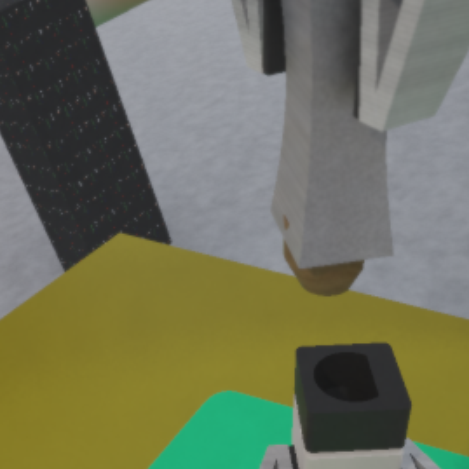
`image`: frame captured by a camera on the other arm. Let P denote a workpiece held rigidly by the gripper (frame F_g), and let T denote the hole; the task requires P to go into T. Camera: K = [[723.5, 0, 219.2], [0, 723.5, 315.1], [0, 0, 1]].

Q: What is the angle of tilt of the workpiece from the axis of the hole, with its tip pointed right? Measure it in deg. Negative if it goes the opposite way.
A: 1

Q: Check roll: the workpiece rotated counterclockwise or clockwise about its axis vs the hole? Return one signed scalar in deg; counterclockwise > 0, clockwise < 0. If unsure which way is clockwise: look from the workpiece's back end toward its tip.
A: 8

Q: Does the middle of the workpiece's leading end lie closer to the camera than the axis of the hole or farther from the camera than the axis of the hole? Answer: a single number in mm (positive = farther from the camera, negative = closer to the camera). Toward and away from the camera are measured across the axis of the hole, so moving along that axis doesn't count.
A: -5
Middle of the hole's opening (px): (351, 376)
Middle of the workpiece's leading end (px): (326, 280)
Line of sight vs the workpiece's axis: 56°
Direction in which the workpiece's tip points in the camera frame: [0.05, 0.80, 0.59]
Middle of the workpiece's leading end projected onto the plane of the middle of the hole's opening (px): (318, 393)
